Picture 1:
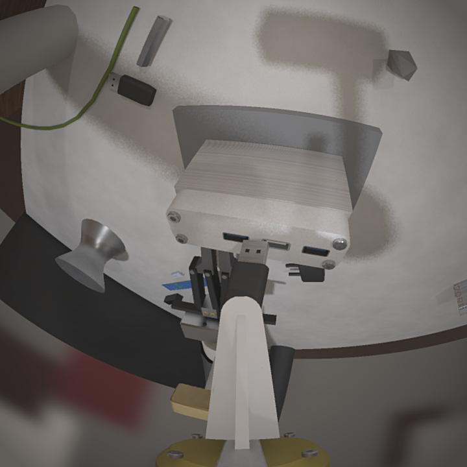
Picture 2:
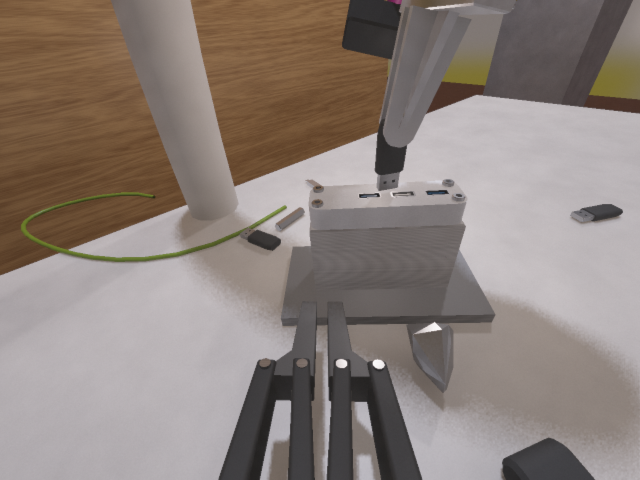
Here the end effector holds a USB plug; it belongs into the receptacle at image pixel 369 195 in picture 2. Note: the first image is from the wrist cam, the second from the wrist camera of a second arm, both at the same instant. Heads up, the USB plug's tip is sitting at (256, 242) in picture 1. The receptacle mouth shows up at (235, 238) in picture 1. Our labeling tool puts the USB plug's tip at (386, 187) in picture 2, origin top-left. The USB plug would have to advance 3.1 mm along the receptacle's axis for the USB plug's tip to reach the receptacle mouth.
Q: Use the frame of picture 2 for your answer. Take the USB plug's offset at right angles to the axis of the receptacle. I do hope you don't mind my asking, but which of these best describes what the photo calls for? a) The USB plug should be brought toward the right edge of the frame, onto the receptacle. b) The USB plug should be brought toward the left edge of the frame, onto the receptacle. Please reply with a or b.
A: b
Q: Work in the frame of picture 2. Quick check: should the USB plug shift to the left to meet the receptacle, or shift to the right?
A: It should shift to the left.
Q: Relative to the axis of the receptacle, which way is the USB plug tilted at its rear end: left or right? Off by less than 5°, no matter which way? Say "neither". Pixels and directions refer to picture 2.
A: neither
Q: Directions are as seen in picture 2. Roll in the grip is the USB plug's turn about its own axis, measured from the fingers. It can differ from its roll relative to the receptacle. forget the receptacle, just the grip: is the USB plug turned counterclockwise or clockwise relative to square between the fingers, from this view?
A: counterclockwise
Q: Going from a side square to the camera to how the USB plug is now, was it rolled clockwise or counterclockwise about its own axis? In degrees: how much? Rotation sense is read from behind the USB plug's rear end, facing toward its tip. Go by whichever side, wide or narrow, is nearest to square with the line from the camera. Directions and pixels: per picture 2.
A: 24° counterclockwise
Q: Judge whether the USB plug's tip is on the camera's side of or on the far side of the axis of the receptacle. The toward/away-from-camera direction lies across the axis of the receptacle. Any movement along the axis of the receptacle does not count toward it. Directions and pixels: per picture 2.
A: Far side
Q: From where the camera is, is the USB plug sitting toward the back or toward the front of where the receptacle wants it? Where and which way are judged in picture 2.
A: back
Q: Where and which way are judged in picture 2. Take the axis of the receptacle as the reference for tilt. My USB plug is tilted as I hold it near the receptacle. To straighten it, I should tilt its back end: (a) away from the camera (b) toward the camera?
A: a
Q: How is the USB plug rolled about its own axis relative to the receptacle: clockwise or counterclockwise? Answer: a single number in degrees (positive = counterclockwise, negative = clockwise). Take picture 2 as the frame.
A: 12
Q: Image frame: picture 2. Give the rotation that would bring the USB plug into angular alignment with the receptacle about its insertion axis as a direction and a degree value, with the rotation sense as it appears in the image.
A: clockwise 12 deg
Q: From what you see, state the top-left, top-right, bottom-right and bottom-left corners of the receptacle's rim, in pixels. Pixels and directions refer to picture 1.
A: (223, 232), (248, 237), (248, 243), (224, 239)
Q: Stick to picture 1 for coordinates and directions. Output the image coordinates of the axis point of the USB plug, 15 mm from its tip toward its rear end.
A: (249, 271)
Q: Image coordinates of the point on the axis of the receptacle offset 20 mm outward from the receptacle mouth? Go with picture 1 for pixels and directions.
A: (225, 272)
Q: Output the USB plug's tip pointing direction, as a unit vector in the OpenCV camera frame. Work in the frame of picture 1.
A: [0.24, -0.84, 0.49]
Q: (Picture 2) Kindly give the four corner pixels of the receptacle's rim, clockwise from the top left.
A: (358, 194), (379, 193), (380, 197), (359, 198)
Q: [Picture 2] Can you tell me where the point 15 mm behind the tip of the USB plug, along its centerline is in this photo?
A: (389, 165)
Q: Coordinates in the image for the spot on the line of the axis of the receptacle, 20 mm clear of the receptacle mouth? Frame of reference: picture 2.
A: (370, 164)
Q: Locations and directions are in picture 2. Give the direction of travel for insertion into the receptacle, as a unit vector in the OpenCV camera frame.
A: [0.07, 0.79, 0.61]
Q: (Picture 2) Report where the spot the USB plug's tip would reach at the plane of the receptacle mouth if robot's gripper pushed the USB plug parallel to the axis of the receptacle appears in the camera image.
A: (386, 192)
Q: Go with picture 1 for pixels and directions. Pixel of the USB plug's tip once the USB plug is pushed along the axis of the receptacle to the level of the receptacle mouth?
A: (257, 237)
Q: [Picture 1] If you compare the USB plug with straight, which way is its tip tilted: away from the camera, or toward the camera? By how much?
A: Toward the camera, 8 degrees
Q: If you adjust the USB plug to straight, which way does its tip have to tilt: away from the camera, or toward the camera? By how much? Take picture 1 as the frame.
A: Away from the camera, 8 degrees
